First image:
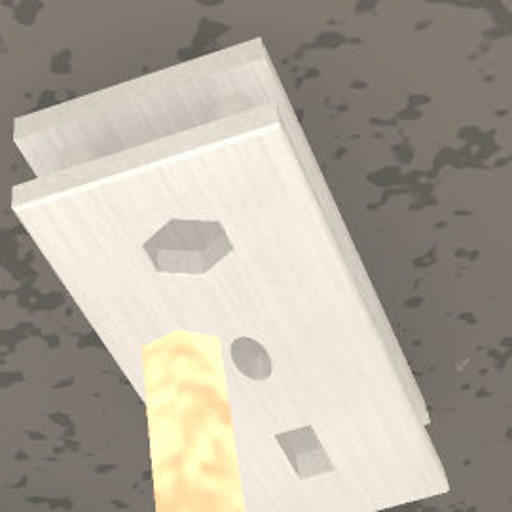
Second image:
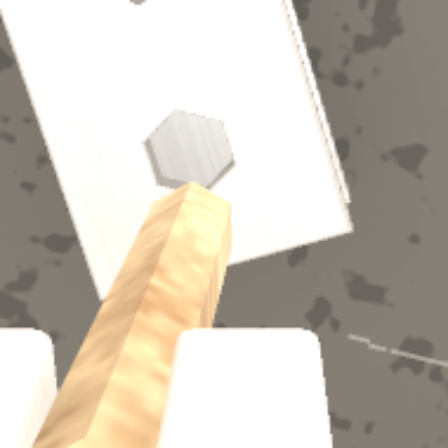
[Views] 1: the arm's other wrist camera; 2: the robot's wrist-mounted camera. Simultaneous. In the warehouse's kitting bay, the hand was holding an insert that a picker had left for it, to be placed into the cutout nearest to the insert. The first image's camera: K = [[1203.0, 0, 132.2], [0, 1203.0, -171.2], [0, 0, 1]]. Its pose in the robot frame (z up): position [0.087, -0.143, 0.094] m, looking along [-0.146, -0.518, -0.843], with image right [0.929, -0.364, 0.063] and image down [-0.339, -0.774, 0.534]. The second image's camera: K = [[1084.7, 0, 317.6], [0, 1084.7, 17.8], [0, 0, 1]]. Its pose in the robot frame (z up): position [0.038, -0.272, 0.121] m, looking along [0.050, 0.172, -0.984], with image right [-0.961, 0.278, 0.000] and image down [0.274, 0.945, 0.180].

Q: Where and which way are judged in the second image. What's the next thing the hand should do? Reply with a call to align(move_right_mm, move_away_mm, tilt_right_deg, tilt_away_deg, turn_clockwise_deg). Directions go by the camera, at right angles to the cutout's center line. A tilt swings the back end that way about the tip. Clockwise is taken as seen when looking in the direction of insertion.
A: align(-2.6, -1.7, 1, 1, -16)
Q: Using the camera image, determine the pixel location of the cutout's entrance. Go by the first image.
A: (188, 248)
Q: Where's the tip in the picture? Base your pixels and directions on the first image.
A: (181, 355)
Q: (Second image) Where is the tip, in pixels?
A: (192, 224)
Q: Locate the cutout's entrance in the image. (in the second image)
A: (189, 154)
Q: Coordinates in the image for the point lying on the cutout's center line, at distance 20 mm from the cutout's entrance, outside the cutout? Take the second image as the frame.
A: (162, 224)
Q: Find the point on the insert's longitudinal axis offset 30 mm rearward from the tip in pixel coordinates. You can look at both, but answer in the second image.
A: (134, 382)
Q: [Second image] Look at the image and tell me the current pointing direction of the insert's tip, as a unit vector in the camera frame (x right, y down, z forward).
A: [0.01, -0.16, 0.99]
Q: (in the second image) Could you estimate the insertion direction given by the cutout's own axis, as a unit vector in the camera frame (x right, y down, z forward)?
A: [0.00, -0.18, 0.98]
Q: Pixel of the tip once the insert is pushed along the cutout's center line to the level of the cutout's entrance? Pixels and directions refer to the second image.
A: (207, 176)
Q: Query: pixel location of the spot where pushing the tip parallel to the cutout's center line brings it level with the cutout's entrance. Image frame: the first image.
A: (168, 235)
